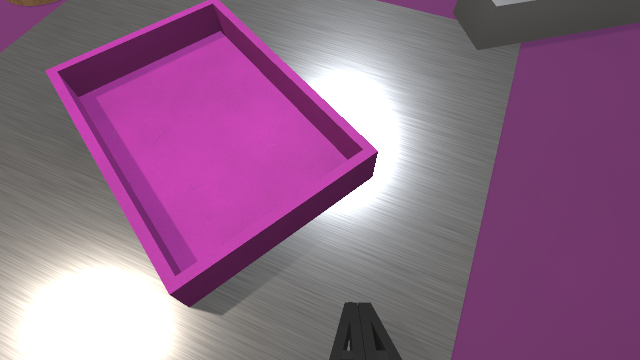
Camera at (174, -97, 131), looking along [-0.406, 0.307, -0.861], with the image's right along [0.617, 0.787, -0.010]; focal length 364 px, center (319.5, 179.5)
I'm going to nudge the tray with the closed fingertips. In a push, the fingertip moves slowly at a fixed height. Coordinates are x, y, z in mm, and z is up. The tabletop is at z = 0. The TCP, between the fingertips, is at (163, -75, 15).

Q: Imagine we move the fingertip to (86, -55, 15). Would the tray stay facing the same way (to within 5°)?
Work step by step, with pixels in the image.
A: The push goes from (357, 309) to (271, 123).
In the image, it goes mostly up.
The center of mass is at (207, 128). Projected to the push's height, it's at (201, 114).
The push's line passes right of the center of mass.
Pushing up, right of the center of mass, turns it counterclockwise.
Answer: No

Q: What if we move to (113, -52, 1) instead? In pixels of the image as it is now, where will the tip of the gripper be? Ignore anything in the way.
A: (317, 182)
